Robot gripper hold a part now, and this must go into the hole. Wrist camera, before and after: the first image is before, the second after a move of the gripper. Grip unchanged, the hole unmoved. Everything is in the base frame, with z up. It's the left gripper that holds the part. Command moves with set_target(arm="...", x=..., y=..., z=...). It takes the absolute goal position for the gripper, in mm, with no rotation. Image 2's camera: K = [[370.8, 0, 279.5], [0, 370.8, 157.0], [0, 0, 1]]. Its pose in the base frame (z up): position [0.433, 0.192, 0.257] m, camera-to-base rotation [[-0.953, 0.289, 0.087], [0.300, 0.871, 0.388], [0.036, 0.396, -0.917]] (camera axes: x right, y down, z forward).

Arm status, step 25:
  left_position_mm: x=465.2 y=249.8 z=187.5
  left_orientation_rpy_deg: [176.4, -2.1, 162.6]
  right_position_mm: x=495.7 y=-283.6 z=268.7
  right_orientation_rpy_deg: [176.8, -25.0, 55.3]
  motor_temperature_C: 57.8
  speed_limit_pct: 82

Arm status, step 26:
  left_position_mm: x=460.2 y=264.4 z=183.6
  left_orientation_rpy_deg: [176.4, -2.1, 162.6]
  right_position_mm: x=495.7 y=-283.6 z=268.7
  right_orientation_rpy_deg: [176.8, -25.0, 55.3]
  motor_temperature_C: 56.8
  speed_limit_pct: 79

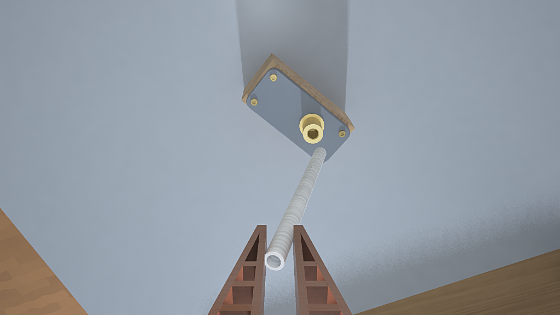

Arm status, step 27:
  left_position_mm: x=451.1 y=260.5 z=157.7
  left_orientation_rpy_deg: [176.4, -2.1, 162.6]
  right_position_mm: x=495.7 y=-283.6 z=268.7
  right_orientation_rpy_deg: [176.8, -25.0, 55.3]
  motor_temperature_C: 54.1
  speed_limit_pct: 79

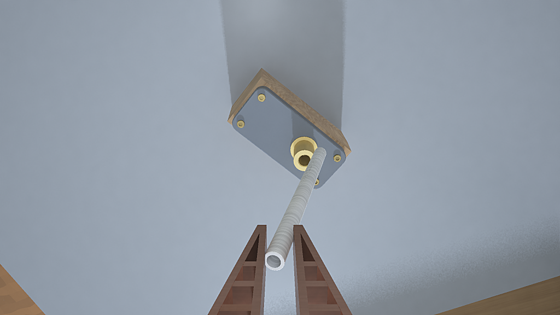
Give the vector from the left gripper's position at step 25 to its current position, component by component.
x=-14.1 y=10.7 z=-29.8
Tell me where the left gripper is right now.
x=451.1 y=260.5 z=157.7
